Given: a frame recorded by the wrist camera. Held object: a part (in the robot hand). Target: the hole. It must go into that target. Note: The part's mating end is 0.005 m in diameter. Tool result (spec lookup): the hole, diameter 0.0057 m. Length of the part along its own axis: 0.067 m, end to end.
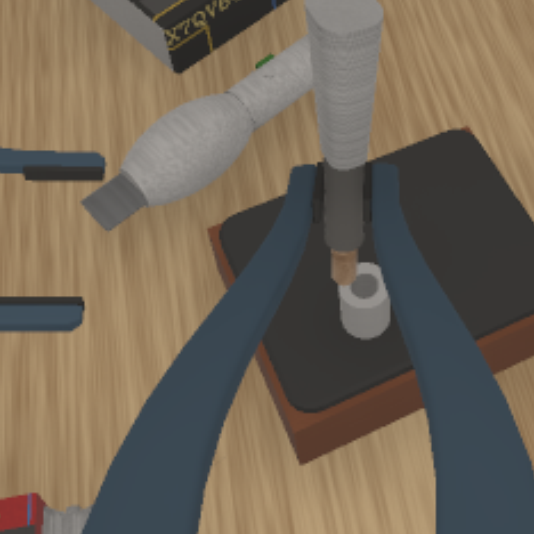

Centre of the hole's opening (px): [364, 285]
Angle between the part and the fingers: 67 degrees
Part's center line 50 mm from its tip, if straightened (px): [332, 125]
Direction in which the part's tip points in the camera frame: [-0.02, 0.77, 0.64]
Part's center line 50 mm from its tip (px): [343, 88]
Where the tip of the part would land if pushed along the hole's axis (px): [345, 288]
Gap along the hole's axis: 4 mm
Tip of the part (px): [344, 278]

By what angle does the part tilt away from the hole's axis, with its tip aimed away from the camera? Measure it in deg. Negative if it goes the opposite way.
-10

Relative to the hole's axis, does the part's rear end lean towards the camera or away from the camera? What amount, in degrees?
Away, 10 degrees

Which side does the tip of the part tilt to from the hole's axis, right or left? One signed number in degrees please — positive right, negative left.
-3

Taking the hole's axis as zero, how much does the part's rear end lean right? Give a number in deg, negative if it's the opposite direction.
3
